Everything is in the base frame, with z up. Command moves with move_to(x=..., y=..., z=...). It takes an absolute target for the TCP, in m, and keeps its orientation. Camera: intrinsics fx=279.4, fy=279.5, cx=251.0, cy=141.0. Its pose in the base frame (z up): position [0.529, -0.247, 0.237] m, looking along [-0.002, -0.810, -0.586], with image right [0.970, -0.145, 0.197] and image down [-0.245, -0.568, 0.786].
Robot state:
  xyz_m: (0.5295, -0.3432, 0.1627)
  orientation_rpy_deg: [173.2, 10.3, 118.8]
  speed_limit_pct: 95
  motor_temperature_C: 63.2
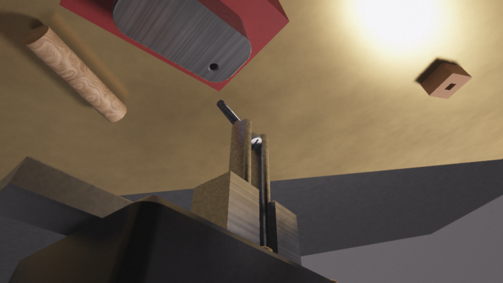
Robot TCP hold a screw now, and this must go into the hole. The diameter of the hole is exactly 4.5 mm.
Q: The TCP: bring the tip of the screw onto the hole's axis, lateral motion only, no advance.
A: move_to(x=0.5295, y=-0.3433, z=0.1627)
